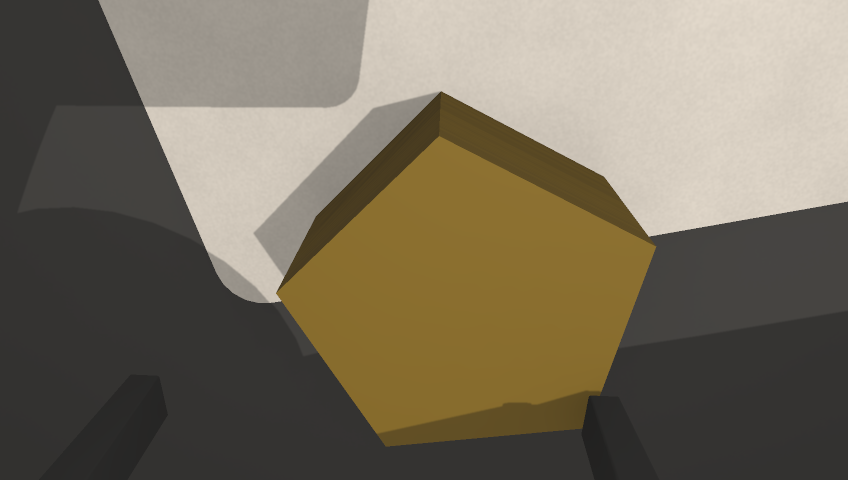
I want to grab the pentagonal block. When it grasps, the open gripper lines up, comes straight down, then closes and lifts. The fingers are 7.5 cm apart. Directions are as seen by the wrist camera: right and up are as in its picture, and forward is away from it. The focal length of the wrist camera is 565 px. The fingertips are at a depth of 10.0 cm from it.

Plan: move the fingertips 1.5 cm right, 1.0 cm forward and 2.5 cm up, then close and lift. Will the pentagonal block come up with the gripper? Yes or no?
Yes

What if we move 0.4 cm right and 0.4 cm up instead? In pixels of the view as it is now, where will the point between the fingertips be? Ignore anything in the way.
(396, 384)
